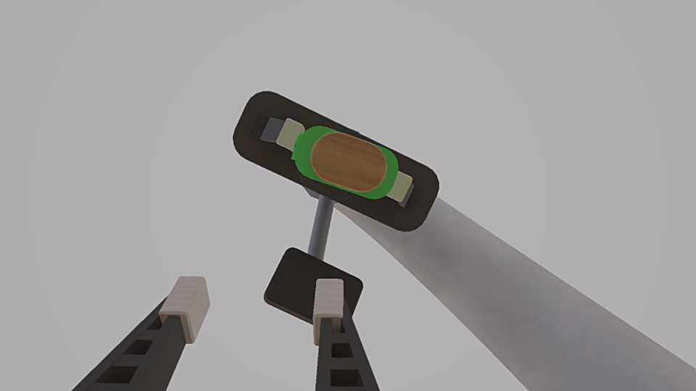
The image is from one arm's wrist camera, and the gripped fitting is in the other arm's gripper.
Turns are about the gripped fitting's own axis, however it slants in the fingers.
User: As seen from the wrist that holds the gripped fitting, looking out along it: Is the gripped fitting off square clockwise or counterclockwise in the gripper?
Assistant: Clockwise

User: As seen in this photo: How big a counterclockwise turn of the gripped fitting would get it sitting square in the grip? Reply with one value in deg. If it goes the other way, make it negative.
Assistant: -6

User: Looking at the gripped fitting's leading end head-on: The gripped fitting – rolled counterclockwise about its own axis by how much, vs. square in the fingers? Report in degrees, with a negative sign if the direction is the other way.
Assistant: 6

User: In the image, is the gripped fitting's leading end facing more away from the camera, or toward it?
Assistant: Toward
